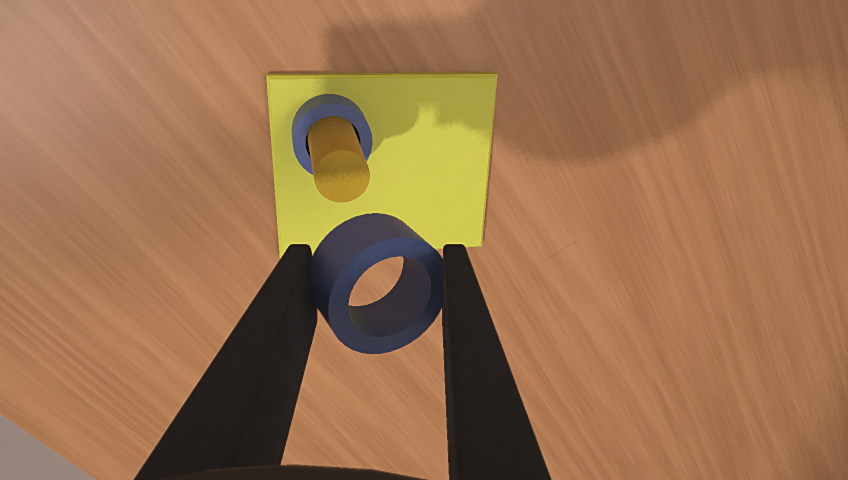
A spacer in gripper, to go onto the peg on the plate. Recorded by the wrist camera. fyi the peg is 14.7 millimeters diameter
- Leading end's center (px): (365, 269)
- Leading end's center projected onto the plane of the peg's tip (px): (342, 180)
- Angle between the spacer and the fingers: 27.6 deg
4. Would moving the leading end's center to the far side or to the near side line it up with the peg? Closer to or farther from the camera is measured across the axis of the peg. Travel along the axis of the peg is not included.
Near side
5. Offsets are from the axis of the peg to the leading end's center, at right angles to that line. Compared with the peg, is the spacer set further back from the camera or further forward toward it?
Further back
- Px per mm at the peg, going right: 3.8
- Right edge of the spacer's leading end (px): (418, 246)
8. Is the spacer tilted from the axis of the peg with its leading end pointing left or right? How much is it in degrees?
Left, 15.2 deg
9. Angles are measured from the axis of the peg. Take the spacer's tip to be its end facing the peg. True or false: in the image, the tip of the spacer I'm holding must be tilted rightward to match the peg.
True
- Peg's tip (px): (342, 176)
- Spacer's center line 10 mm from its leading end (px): (386, 292)
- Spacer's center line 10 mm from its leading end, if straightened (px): (372, 295)
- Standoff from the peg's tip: 47 mm
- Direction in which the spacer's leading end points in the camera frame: [-0.46, -0.40, 0.79]
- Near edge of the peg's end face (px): (335, 151)
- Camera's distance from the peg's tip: 16.6 cm
